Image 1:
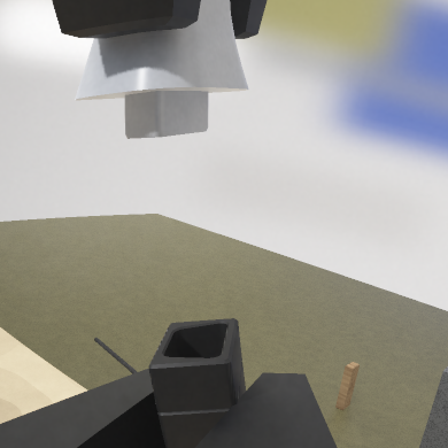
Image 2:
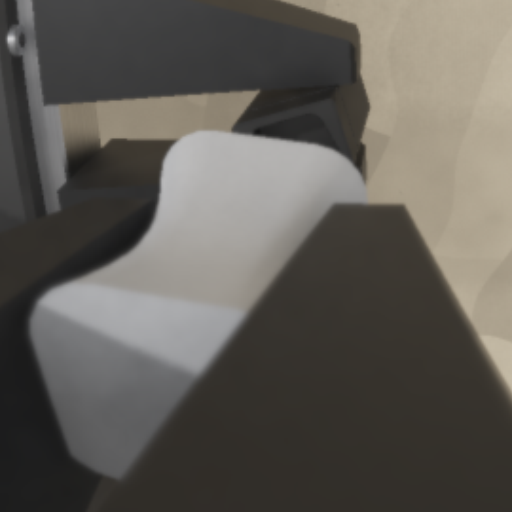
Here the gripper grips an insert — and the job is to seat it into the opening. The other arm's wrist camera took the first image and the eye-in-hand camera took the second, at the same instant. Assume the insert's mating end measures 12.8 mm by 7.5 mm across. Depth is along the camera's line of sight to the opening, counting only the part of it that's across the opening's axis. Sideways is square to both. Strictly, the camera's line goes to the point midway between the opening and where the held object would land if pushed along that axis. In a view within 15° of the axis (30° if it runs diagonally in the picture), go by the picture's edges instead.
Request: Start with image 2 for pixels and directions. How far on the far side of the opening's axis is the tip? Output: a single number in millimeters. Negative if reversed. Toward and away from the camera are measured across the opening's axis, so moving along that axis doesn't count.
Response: -4.3
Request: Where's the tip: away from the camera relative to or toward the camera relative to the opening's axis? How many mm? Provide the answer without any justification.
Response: toward, 4.3 mm
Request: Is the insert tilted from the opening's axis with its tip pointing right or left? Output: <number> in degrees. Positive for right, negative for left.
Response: 1.1
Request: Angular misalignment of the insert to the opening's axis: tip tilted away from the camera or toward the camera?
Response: toward
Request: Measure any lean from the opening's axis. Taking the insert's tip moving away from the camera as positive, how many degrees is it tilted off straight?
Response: -3.0°
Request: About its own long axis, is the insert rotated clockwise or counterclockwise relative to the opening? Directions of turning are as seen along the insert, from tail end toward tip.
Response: clockwise
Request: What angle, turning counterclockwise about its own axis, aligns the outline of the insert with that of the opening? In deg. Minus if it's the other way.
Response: 22.4
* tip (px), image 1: (165,134)
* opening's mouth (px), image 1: (196,339)
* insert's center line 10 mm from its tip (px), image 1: (165,63)
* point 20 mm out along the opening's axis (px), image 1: (182,198)
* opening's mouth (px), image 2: (292,147)
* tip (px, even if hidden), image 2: (272,198)
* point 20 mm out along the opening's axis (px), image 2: (267,197)
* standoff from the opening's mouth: 28.8 mm
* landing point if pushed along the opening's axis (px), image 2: (307,125)
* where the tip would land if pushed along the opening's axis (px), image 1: (182,331)
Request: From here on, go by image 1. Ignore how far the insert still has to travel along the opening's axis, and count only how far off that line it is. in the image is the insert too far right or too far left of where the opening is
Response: too far left
